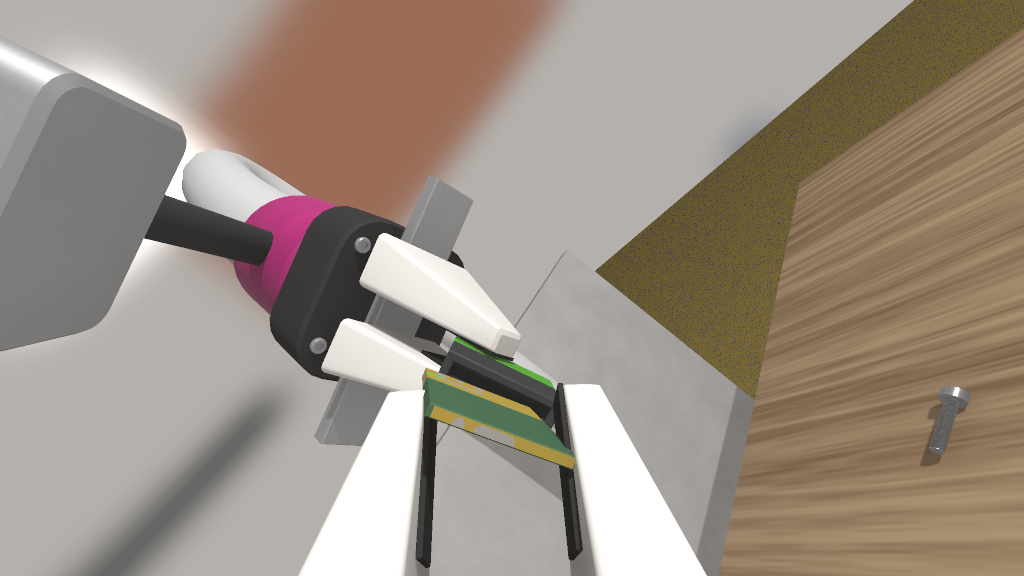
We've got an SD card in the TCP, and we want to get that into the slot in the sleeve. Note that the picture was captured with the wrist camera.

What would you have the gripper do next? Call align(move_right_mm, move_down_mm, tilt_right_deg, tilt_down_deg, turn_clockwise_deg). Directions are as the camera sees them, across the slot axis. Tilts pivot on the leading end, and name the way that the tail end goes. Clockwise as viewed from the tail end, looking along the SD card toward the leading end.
align(5.0, 2.5, -9, 3, 3)
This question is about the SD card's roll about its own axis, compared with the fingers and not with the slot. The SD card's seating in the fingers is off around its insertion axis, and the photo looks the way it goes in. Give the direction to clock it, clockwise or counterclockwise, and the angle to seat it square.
counterclockwise, 25°
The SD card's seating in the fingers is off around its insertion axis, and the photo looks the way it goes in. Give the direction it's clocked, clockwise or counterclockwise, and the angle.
clockwise, 25°
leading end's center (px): [476, 392]
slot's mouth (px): [499, 392]
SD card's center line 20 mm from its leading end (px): [491, 416]
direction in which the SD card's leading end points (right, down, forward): [-0.20, 0.01, 0.98]
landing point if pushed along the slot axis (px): [478, 381]
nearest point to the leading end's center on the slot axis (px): [500, 403]
